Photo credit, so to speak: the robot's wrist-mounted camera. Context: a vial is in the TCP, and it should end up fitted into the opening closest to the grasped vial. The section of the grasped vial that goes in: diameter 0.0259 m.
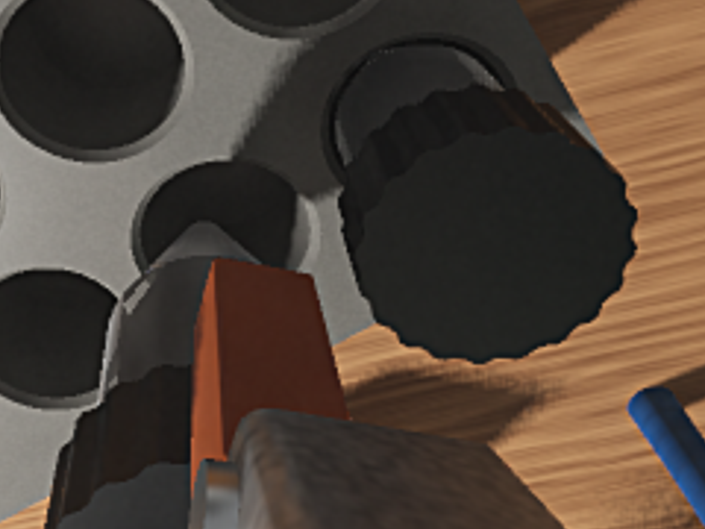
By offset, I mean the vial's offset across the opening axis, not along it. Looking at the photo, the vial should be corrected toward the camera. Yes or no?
No
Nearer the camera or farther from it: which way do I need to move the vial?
Farther from it.
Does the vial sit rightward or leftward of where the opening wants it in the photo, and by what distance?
Leftward, 4 mm
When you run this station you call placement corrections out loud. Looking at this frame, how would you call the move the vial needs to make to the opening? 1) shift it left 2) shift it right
2
